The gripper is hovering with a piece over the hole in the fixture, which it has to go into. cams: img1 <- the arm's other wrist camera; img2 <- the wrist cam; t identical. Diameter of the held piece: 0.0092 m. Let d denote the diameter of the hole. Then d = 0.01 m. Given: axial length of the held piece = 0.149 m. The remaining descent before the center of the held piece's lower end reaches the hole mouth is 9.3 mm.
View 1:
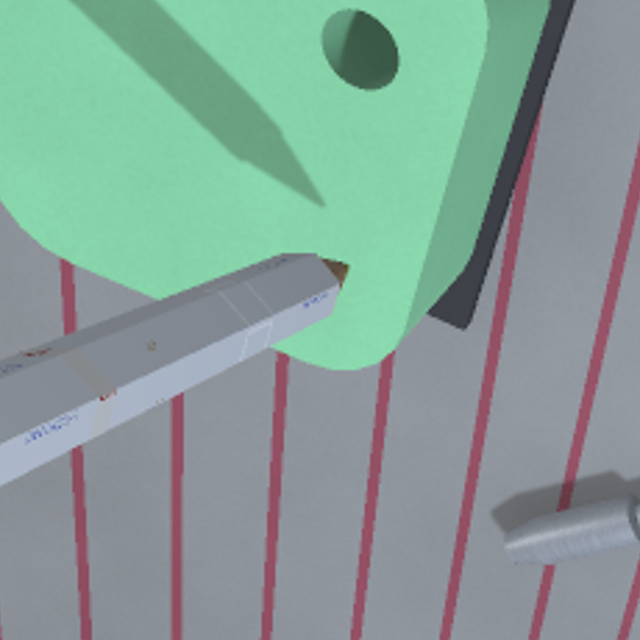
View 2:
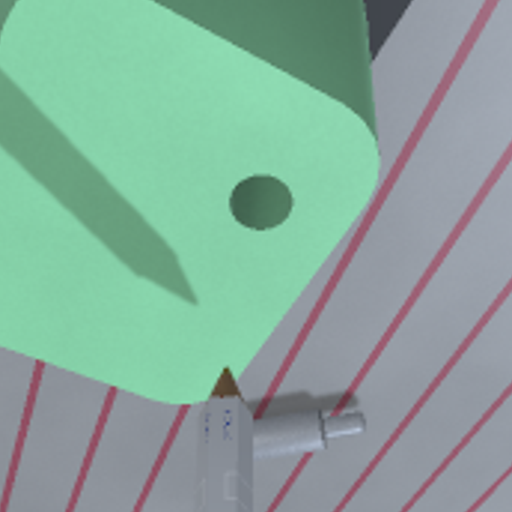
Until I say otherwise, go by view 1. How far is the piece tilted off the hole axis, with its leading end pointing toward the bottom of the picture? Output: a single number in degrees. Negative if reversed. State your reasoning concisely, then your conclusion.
Leading end at [346, 266]
50 mm back along its center line: [135, 360]
If it were straight, that would be at [164, 429]
The difference has a component of 72.3 px toward the top of the picture
At about 9.55 px/mm, that's 72.3 / 9.55 = 7.6 mm
Its rear end leans asin(7.6 / 50) = 9° that way, so its leading end points toward the bottom of the picture
Final answer: +9

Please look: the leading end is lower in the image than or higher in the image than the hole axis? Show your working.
Leading end at [346, 266], hole at [360, 50]
Gap along the axis ≈ 9.3 mm
Pushed straight in, it lands at [370, 244]
Its miss has a component of 200.7 px toward the bottom of the picture
Scale that way ≈ 7.66 px/mm
Offset = 200.7 / 7.66 = 26.2 mm
Final answer: lower

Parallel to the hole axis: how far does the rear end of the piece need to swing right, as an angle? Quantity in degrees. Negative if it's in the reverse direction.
0
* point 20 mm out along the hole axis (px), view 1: [298, 83]
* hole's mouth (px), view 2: [261, 203]
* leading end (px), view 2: [226, 368]
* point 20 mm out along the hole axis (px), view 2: [262, 297]
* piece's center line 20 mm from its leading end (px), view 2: [224, 447]
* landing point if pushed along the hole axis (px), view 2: [226, 329]

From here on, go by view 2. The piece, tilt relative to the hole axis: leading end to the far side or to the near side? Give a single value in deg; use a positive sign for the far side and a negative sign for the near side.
+9

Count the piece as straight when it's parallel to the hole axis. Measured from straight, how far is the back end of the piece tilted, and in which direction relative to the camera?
9°, toward the camera

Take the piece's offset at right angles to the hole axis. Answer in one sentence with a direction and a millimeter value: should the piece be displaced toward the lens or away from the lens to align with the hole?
It should be displaced 26.2 mm toward the lens.

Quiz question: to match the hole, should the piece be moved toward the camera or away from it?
Toward it
